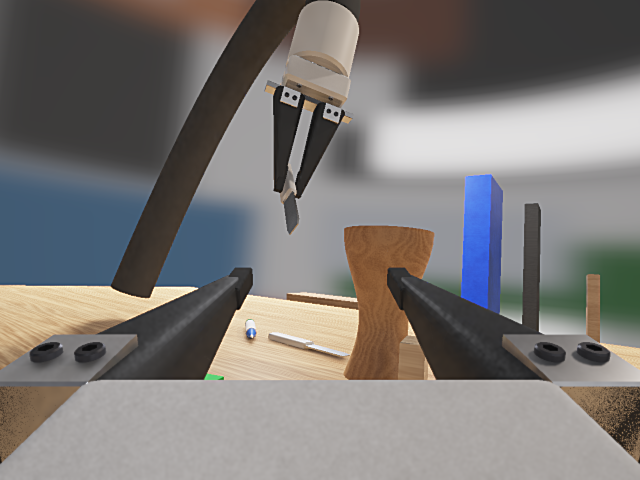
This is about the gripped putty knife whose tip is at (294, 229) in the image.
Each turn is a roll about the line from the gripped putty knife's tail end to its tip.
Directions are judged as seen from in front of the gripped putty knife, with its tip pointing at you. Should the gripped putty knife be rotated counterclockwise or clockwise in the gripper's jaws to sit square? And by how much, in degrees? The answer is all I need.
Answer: Counterclockwise, 14.7°

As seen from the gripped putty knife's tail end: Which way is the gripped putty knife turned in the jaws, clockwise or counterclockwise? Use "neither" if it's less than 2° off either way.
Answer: Counterclockwise

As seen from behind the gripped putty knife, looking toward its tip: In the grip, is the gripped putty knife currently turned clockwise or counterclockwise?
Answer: Counterclockwise
